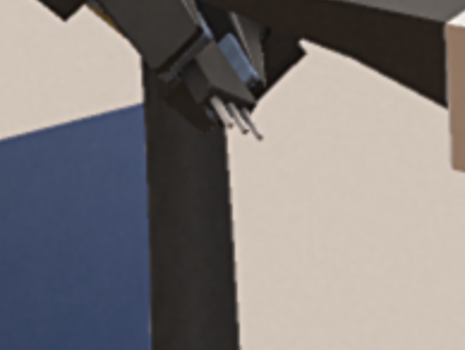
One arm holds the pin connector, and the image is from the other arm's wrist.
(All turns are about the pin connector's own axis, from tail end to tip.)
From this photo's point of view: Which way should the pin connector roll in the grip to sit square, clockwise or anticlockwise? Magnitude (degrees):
13° clockwise

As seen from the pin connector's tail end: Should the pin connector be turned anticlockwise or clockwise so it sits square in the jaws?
anticlockwise

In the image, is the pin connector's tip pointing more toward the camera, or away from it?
toward
